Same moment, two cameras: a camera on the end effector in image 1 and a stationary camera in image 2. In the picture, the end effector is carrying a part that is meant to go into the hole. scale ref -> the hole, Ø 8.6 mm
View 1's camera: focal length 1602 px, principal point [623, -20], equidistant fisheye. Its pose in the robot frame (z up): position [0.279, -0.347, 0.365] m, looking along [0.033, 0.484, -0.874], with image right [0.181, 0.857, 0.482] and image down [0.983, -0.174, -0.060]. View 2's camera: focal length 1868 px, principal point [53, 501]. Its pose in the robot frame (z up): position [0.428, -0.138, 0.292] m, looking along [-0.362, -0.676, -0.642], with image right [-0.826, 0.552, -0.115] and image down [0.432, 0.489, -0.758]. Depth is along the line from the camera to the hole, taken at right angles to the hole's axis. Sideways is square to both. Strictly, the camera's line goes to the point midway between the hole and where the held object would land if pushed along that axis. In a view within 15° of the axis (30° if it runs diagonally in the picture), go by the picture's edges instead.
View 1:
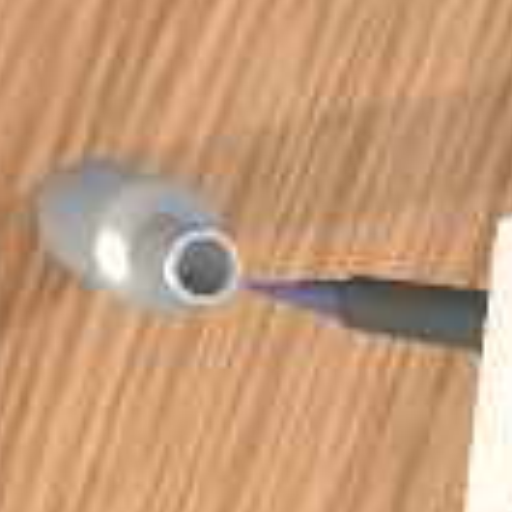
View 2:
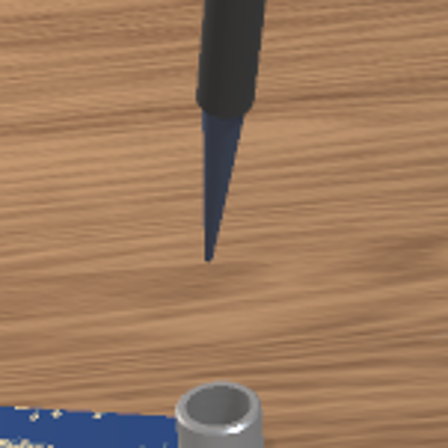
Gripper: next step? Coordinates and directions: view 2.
Tilt the part's back end 7.0° left and 12.9° to the far side, pivoting on its tip. Then guide it straight in.
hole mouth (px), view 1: [205, 267]
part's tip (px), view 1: [247, 285]
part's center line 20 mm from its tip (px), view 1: [331, 298]
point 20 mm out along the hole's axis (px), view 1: [241, 283]
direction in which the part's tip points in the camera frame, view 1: [-0.69, 0.07, 0.72]
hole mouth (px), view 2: [218, 405]
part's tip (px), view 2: [208, 259]
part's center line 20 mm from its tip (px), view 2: [221, 137]
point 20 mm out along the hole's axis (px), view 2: [208, 278]
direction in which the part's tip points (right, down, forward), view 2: [-0.01, 0.60, 0.80]
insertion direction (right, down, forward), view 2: [0.11, 0.76, 0.64]
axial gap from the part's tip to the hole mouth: 22.8 mm
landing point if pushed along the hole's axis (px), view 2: [219, 405]
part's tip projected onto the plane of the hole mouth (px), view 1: [205, 266]
